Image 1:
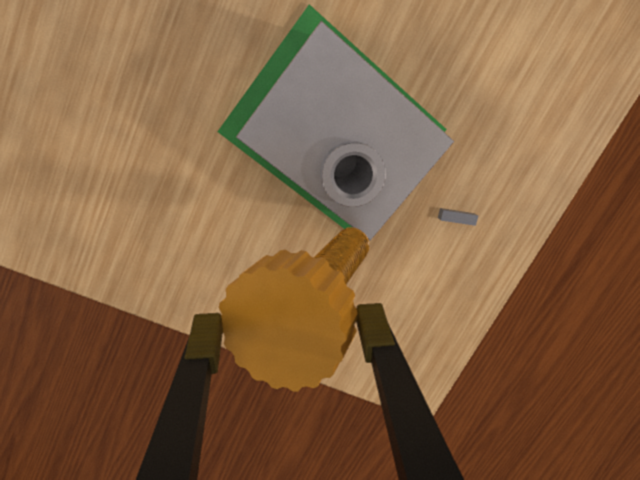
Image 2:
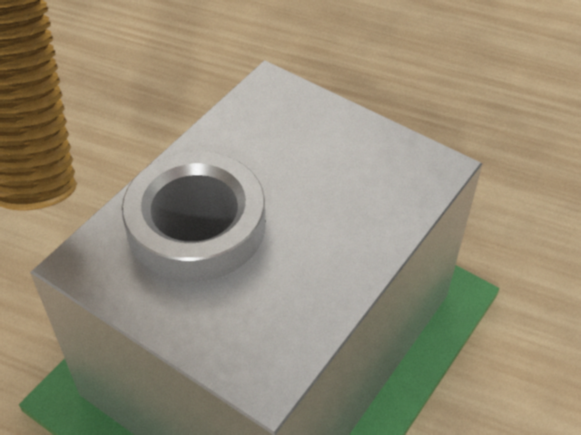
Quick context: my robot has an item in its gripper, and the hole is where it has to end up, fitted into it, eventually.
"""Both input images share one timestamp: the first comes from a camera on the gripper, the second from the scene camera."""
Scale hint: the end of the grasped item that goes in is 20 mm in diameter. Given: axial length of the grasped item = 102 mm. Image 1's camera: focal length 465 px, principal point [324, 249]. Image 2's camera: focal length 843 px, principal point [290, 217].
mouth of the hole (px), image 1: [354, 175]
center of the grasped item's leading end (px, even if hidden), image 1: [352, 244]
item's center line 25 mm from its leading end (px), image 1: [340, 259]
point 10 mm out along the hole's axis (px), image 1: [357, 178]
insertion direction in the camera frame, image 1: [-0.09, -0.32, 0.94]
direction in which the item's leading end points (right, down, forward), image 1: [0.30, -0.31, 0.90]
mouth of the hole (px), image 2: [193, 201]
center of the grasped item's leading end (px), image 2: [34, 192]
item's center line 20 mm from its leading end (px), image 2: [19, 112]
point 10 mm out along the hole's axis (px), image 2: [189, 174]
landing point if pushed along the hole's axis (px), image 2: [39, 206]
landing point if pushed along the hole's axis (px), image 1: [351, 241]
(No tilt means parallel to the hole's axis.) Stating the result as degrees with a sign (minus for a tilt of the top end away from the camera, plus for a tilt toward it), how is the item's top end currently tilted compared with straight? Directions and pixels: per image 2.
-22°
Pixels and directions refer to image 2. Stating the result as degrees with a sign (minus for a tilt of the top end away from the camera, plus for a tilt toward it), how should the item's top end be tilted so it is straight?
+22°
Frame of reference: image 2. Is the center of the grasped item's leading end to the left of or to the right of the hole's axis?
left
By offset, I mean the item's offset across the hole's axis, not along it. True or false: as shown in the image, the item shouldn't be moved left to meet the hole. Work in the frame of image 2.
True
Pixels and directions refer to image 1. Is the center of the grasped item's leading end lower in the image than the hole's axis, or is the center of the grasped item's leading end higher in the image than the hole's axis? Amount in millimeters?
37 mm lower
